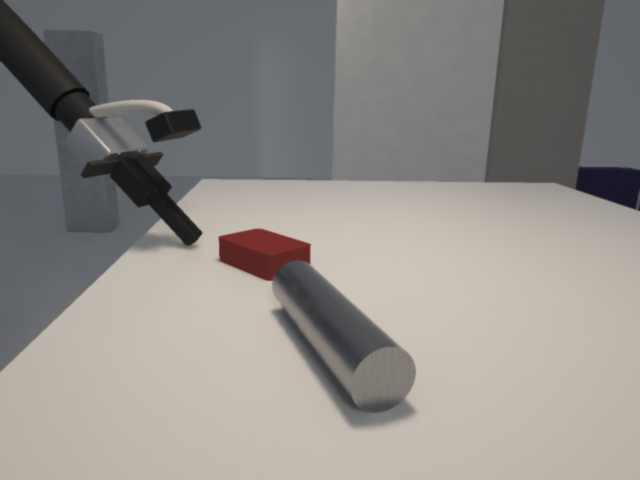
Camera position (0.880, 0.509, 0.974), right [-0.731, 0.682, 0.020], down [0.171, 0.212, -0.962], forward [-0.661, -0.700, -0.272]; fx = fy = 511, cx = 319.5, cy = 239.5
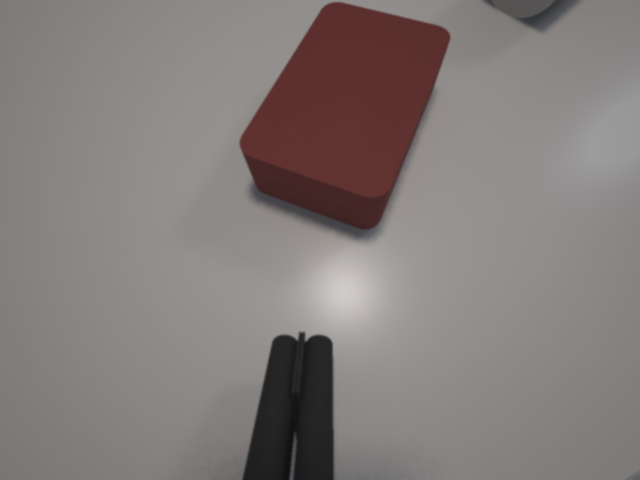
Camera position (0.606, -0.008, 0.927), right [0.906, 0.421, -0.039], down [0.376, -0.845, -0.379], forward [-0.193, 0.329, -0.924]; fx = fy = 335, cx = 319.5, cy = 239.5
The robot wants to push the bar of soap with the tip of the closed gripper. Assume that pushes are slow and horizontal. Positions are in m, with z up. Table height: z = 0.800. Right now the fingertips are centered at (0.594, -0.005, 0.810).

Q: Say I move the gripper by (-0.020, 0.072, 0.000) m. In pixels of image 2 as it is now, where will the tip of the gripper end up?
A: (335, 164)

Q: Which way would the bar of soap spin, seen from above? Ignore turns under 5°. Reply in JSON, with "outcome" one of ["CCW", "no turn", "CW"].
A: {"outcome": "no turn"}

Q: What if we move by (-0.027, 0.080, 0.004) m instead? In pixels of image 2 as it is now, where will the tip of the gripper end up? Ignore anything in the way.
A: (328, 138)

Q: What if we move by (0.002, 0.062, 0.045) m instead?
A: (397, 123)

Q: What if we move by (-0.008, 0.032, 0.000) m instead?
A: (320, 260)

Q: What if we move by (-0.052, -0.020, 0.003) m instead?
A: (136, 342)

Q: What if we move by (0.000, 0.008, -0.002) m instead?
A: (313, 333)

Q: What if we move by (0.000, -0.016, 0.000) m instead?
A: (280, 404)

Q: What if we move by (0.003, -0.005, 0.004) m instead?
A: (304, 374)

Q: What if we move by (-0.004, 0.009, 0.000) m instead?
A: (303, 323)
